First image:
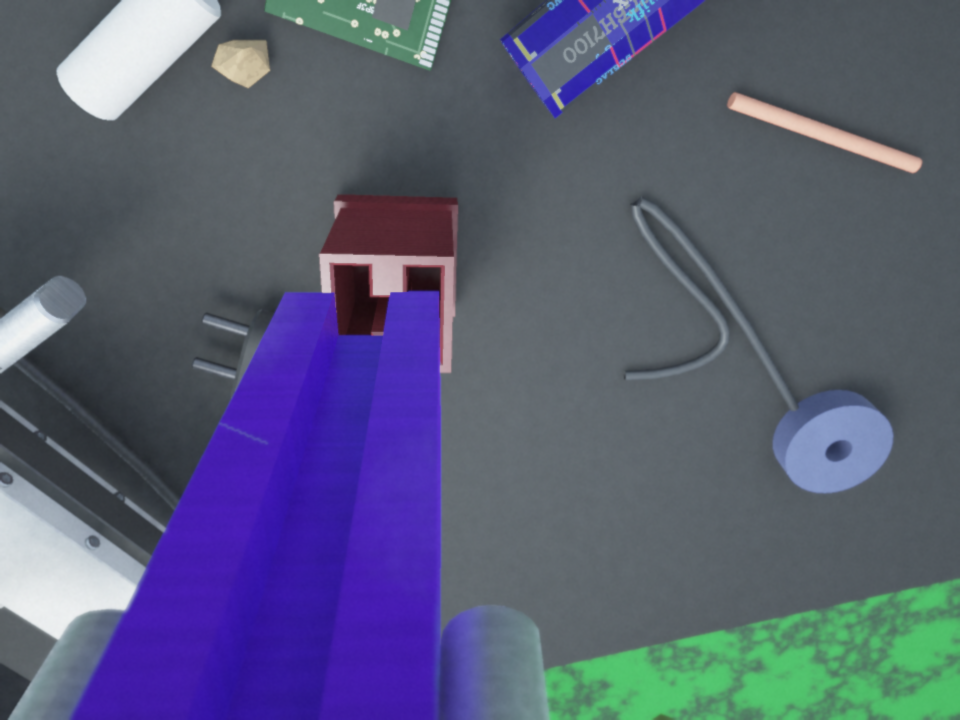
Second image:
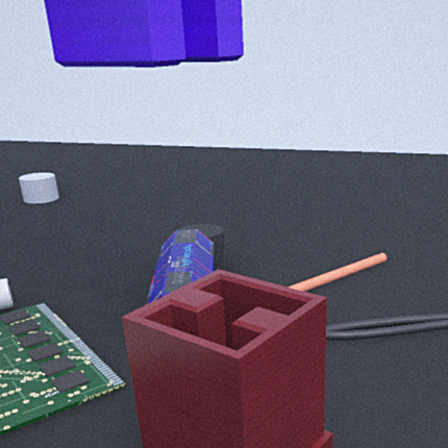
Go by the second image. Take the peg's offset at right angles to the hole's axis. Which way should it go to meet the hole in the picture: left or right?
Right
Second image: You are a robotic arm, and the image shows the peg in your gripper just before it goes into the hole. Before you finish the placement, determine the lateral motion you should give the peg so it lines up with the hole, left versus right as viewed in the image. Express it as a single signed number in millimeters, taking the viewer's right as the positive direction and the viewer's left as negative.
+12.5 mm
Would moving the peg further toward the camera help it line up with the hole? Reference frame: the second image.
Yes
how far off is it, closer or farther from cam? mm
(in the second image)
farther, 11.9 mm
